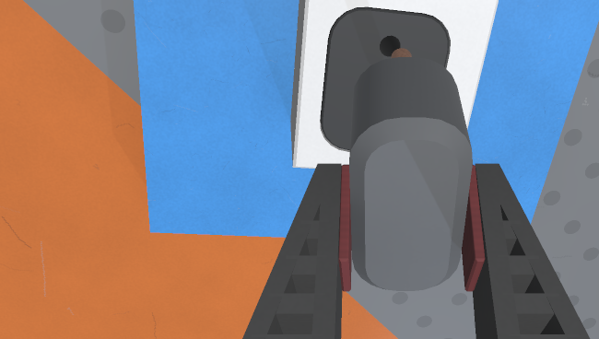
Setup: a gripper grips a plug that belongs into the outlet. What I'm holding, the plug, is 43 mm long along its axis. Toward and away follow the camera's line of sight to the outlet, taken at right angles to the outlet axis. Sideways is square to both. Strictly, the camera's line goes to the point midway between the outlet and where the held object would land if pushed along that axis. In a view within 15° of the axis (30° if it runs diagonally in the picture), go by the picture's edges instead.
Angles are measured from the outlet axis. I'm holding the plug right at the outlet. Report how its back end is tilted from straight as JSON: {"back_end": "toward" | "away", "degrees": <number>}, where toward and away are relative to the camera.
{"back_end": "away", "degrees": 2.7}
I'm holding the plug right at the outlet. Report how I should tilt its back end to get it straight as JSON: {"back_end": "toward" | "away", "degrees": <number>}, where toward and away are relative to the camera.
{"back_end": "toward", "degrees": 2.7}
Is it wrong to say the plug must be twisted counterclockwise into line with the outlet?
Yes
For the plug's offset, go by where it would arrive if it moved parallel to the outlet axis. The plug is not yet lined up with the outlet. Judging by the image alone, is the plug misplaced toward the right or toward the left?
Toward the right
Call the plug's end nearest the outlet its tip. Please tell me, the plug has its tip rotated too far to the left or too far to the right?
Too far to the right.
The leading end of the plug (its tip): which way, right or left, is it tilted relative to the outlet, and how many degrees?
Right, 9.3°
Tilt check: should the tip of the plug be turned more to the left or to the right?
left
